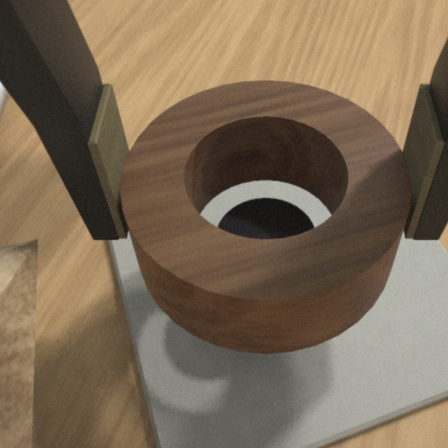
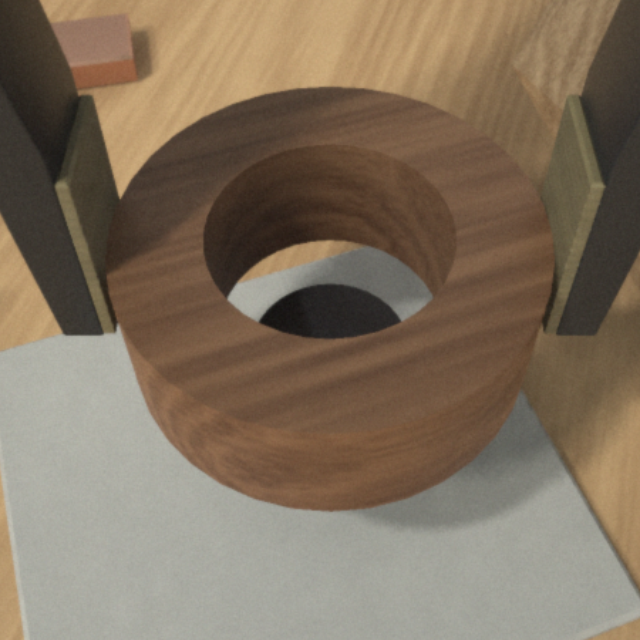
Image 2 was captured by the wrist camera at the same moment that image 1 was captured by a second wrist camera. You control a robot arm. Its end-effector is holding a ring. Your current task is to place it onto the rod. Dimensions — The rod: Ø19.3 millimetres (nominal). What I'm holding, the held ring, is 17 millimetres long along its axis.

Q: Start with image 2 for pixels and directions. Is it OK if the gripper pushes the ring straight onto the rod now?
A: Yes. It's lined up and straight, so guide it straight on.
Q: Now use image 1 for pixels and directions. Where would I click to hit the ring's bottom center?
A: (265, 234)
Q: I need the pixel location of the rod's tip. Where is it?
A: (265, 237)
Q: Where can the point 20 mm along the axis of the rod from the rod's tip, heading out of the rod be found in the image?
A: (266, 166)
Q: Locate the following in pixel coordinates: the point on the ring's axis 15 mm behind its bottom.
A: (266, 181)
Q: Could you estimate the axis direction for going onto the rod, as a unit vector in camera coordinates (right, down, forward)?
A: [0.00, 0.65, 0.76]
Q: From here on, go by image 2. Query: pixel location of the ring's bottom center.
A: (330, 325)
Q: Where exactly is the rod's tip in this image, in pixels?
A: (330, 346)
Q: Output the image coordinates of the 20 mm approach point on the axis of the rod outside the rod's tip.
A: (329, 240)
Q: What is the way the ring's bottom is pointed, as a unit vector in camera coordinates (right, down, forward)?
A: [0.01, 0.63, 0.77]
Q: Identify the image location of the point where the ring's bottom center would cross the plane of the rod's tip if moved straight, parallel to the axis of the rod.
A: (330, 338)
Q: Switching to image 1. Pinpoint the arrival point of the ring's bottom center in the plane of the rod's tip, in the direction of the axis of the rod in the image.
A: (265, 242)
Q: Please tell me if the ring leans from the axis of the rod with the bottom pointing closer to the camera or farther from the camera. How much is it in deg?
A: 0 deg
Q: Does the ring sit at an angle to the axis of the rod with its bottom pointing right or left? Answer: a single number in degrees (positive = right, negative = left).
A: 0
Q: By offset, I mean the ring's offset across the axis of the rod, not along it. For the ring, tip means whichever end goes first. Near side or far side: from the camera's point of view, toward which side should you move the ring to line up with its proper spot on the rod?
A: Far side
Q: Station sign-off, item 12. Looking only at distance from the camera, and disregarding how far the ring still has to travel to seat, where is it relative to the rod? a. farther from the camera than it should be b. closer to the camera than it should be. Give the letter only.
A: b
